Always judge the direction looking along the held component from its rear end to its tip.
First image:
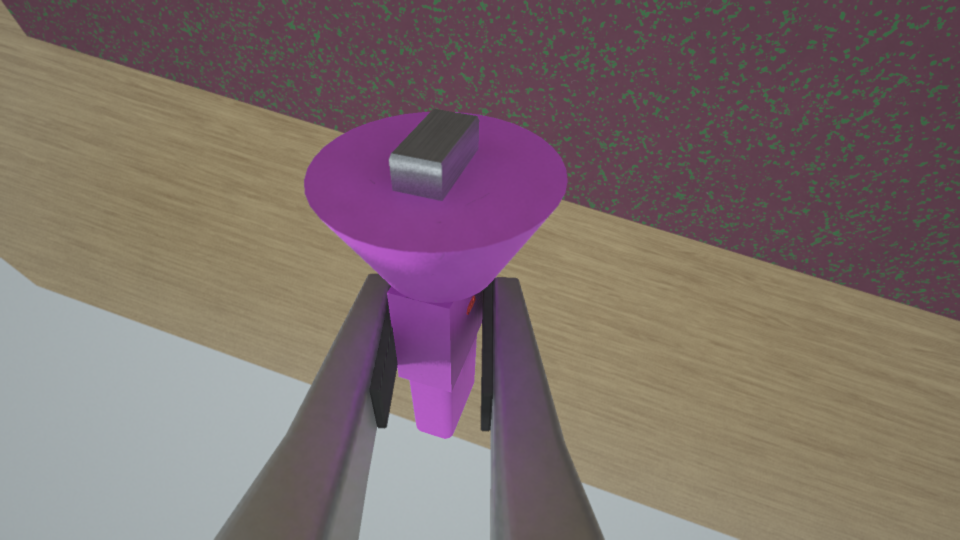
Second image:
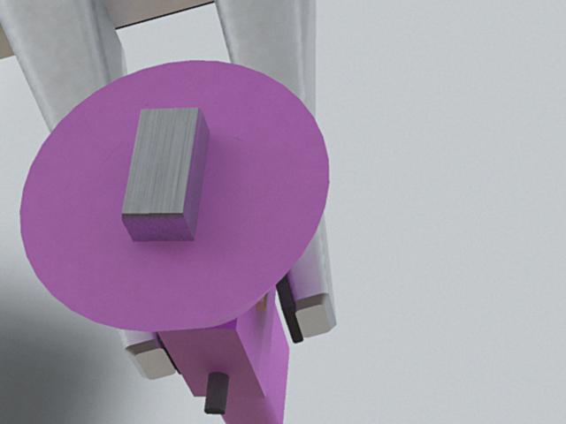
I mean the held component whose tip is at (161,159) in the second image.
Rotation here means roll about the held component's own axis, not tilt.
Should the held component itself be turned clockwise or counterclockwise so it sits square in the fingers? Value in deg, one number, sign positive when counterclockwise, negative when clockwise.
-17.3
